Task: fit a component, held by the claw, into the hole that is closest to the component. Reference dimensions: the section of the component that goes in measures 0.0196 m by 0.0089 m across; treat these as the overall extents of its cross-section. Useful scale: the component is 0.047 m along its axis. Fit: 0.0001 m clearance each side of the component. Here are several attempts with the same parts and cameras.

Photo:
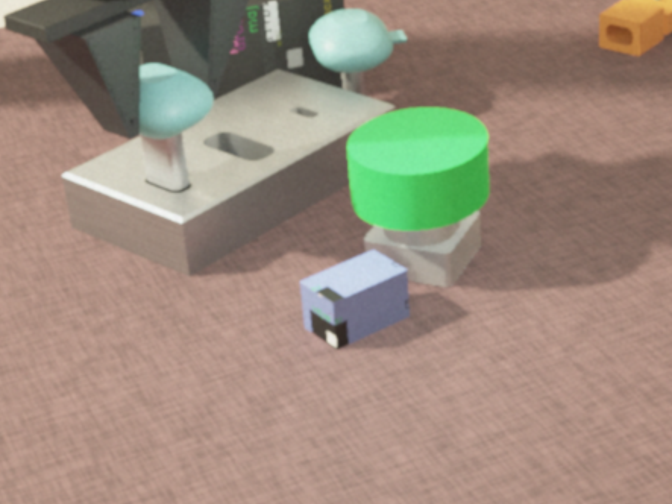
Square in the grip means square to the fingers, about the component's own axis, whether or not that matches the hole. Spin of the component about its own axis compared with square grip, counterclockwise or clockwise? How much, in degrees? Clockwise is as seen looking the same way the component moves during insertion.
0°

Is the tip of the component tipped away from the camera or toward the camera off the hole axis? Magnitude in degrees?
0°

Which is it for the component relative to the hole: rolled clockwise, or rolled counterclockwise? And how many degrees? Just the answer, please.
0°
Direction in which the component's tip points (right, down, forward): [0.03, 0.85, 0.53]

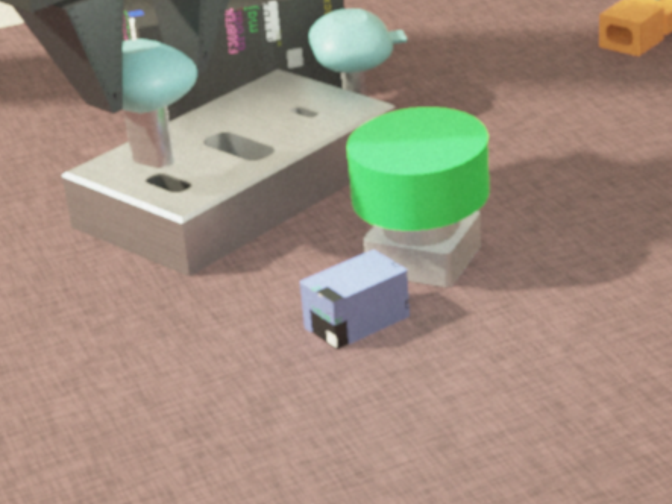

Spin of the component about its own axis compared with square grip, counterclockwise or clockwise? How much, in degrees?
0°

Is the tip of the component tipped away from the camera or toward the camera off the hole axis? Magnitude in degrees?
7° toward

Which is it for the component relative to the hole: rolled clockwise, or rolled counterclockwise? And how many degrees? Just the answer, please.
0°
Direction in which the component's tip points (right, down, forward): [0.07, 0.90, 0.42]

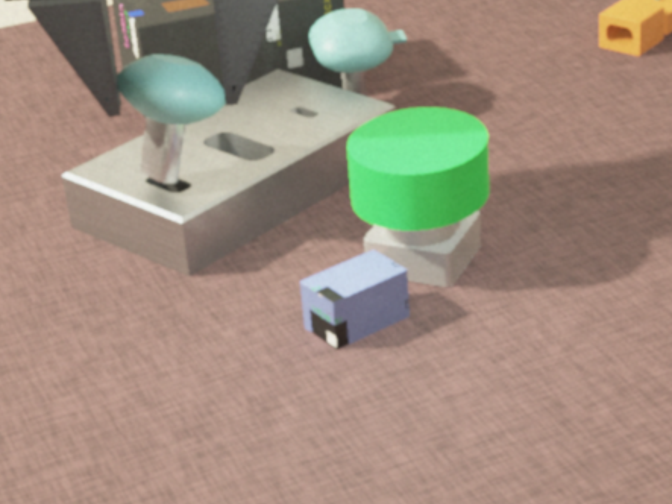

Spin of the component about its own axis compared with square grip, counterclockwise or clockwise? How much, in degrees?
33° counterclockwise

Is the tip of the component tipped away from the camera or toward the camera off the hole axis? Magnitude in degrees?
13° toward

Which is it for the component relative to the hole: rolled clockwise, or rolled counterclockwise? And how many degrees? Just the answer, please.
11° clockwise
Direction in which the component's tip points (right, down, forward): [-0.20, 0.95, 0.26]

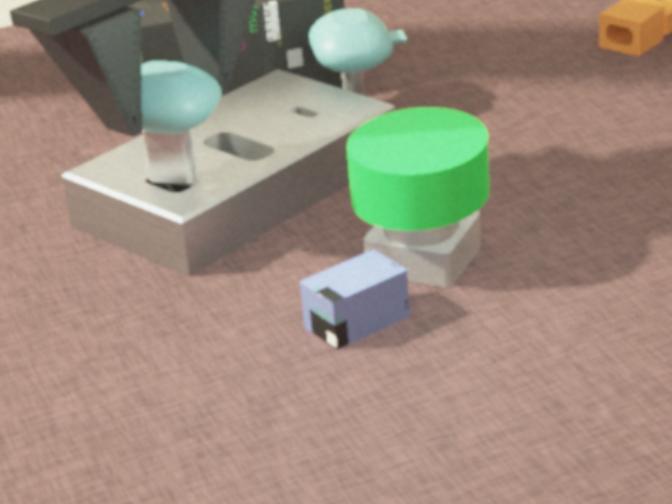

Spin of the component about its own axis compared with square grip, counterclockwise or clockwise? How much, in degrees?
28° counterclockwise

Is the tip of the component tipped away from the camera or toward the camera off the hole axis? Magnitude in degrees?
0°

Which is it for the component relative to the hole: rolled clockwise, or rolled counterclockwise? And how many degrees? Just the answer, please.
28° counterclockwise
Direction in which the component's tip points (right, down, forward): [-0.01, 0.86, 0.52]

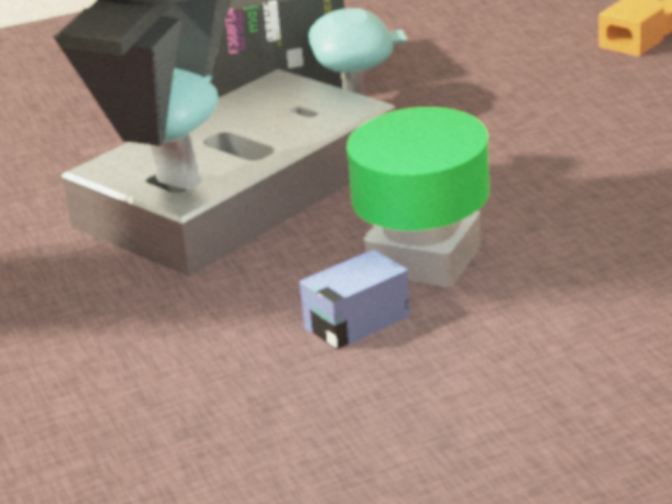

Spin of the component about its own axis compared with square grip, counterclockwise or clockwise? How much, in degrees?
19° clockwise

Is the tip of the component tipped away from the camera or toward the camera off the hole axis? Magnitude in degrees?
4° away

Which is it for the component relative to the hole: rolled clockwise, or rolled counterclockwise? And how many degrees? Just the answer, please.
6° counterclockwise
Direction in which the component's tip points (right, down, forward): [0.10, 0.79, 0.60]

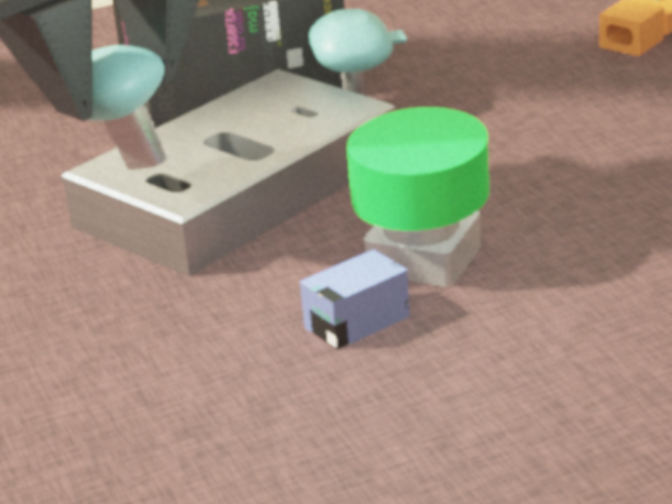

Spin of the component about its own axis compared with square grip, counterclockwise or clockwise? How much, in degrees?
8° counterclockwise

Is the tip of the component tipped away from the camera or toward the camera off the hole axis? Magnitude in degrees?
9° toward

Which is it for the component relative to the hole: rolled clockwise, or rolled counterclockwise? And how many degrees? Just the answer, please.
9° counterclockwise
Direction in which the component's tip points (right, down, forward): [0.34, 0.84, 0.43]
